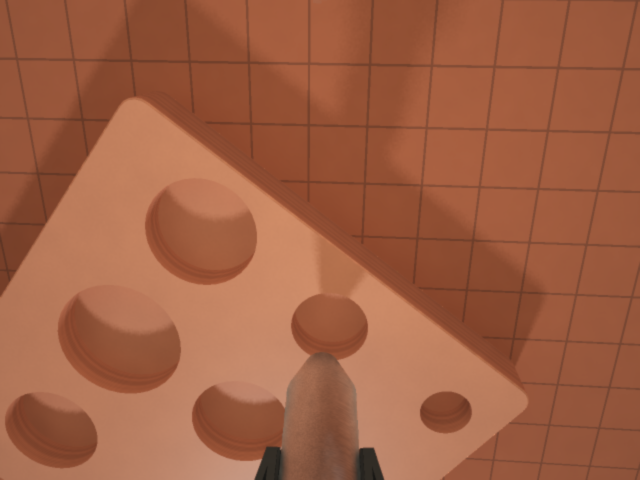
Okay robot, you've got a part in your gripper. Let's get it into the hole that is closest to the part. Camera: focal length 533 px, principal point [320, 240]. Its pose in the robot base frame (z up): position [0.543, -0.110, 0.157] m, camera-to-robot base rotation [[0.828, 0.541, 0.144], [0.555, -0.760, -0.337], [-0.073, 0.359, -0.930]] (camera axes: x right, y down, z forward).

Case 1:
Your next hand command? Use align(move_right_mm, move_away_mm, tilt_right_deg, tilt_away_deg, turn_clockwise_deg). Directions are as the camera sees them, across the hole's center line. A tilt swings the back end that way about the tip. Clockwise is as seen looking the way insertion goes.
align(0.9, -5.3, -4, -9, 0)

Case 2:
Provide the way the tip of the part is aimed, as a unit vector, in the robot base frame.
[-0.13, 0.11, -0.99]

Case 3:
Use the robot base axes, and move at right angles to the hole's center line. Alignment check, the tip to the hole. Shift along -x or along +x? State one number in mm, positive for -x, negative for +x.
1.7

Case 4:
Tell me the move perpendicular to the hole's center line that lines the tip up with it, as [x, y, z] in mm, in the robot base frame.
[-1.7, 5.1, 0.0]

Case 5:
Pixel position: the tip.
[322, 364]

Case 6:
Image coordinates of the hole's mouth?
[329, 327]

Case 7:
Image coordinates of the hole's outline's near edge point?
[333, 293]

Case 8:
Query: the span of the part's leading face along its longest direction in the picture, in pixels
32 px

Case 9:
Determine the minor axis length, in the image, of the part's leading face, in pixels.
24 px

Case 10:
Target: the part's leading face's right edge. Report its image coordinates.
[338, 365]

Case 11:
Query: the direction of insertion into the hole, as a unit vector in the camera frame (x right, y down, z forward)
[0.07, -0.36, 0.93]

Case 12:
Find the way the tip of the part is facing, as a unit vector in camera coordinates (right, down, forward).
[0.02, -0.51, 0.86]

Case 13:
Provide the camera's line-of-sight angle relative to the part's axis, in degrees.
44 deg

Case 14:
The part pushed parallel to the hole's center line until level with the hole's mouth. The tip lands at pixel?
[324, 342]

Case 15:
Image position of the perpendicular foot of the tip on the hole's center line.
[327, 348]

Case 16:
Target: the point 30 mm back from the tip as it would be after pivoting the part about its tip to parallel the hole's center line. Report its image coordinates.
[313, 439]
